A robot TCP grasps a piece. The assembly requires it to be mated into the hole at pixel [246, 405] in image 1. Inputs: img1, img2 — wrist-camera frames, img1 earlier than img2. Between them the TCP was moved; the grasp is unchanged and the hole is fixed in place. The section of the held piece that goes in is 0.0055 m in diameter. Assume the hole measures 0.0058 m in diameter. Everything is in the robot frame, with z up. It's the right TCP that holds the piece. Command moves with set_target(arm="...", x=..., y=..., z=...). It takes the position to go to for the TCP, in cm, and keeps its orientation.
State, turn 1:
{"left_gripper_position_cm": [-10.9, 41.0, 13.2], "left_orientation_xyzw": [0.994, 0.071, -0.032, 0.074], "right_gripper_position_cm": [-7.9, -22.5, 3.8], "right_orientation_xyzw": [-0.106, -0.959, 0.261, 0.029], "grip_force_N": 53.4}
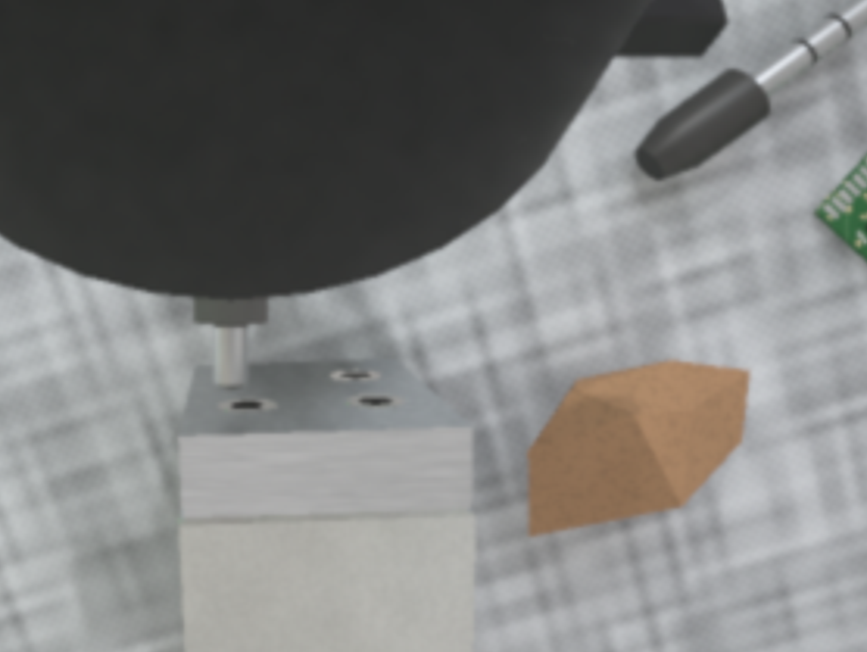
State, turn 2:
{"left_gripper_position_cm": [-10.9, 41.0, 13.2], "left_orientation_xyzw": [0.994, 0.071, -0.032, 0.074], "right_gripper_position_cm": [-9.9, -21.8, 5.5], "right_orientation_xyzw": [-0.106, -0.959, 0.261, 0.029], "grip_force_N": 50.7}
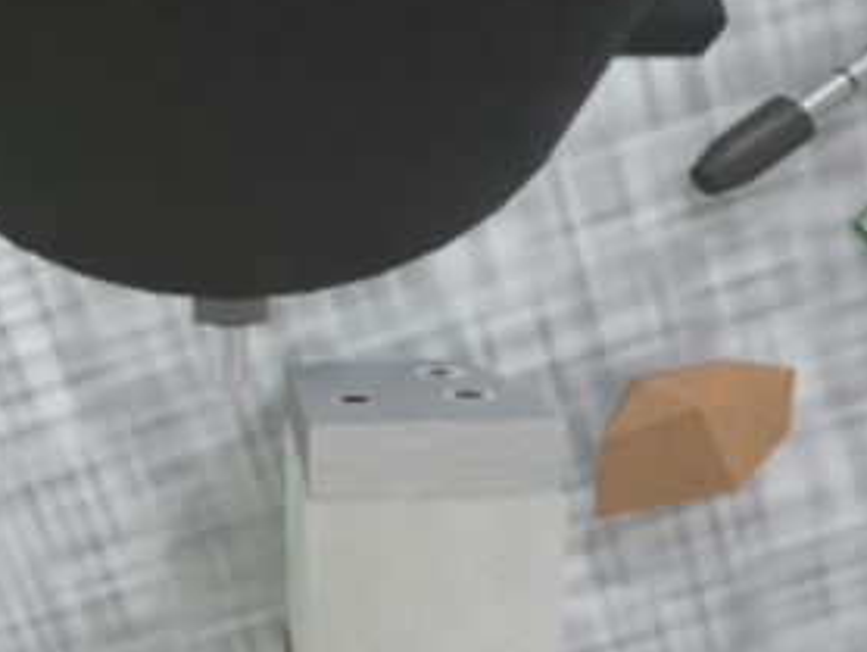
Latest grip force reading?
50.7 N
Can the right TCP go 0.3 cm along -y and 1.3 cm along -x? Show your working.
Now at [-9.9, -21.8, 5.5]
Move by [-1.3, -0.3, 0.0]
x: -9.9 - 1.3 = -11.2
y: -21.8 - 0.3 = -22.1
z: 5.5 + 0.0 = 5.5
Answer: set_target(arm="right", x=-11.2, y=-22.1, z=5.5)
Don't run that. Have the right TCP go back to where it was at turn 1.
set_target(arm="right", x=-7.9, y=-22.5, z=3.8)
